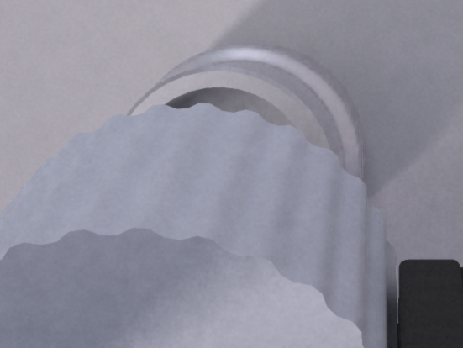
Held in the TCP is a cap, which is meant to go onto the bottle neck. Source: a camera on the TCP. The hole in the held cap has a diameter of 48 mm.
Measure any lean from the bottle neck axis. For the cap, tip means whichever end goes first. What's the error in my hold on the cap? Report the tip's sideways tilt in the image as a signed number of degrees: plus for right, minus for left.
-2.2°
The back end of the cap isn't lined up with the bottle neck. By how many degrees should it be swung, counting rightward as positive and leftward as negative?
-2.2°
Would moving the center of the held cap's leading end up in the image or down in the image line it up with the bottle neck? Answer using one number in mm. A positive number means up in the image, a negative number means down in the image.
4
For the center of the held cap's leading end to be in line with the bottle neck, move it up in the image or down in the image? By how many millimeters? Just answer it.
Up, 4 mm
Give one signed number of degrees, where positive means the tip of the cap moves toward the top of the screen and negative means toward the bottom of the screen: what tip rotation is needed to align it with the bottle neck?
-19.4
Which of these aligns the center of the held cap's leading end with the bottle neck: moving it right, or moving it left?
Left
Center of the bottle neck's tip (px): (218, 181)
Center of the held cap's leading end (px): (205, 277)
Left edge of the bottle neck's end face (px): (108, 181)
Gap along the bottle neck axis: 47 mm
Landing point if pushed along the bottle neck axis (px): (269, 200)
